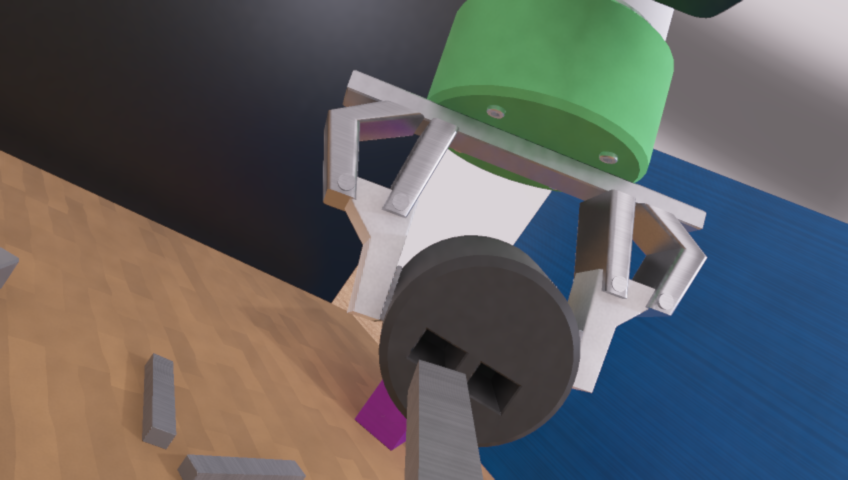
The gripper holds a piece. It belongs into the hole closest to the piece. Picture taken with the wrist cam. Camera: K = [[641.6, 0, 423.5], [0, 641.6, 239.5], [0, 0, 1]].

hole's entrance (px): (437, 355)
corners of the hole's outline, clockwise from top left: (426, 329), (466, 353), (447, 381), (407, 357)
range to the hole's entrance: 16.3 cm
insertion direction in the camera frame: [-0.02, -0.18, 0.98]

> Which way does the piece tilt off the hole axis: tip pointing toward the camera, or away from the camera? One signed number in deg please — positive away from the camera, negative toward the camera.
-1

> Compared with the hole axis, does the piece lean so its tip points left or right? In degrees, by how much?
right, 1°

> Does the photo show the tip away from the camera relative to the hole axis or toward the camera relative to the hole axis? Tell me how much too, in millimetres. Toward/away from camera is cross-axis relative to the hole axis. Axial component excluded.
away, 1.6 mm

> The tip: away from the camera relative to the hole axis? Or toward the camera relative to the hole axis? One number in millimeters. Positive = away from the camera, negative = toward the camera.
+1.6

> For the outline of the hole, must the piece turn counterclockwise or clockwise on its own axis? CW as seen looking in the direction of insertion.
clockwise

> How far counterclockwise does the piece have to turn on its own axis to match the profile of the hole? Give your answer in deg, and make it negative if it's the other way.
-14
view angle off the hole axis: 21°
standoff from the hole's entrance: 12.6 mm
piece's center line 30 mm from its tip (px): (440, 450)
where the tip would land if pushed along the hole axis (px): (434, 361)
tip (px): (436, 382)
